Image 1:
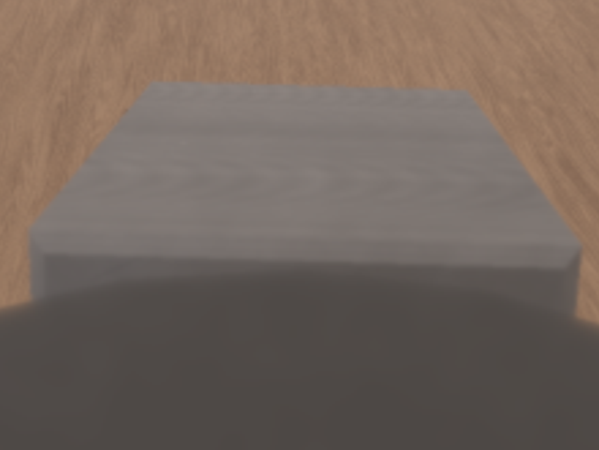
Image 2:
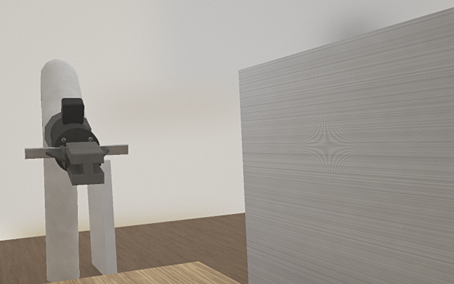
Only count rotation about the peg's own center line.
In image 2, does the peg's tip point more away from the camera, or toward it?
toward
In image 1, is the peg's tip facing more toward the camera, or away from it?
away
